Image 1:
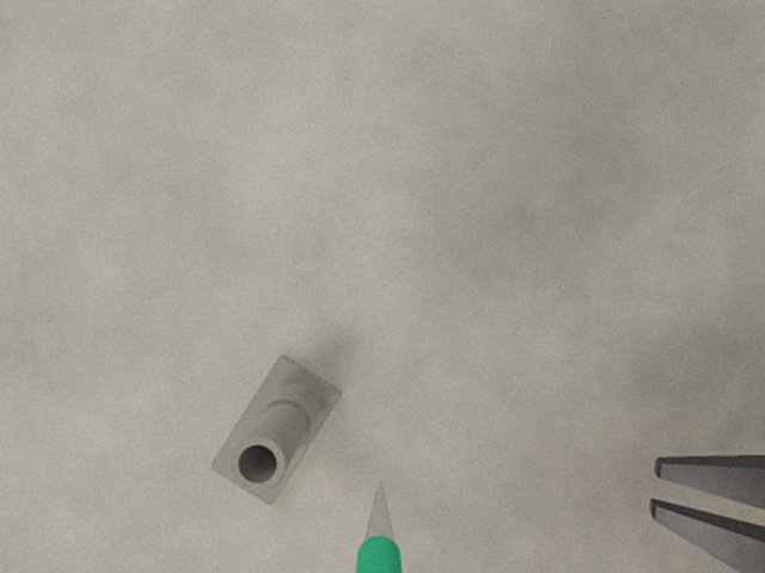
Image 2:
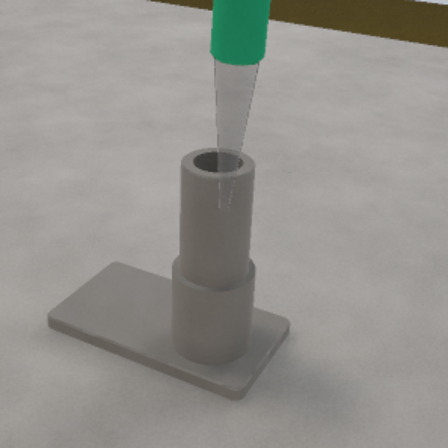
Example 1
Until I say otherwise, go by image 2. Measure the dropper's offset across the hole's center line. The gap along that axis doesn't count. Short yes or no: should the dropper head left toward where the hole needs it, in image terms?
Yes
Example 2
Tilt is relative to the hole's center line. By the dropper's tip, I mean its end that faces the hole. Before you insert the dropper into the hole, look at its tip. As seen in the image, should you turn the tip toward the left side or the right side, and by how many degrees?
The right side, 2 degrees
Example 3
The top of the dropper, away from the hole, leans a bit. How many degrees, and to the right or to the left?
2° to the right
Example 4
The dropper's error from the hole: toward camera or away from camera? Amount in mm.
Toward camera, 41.6 mm.
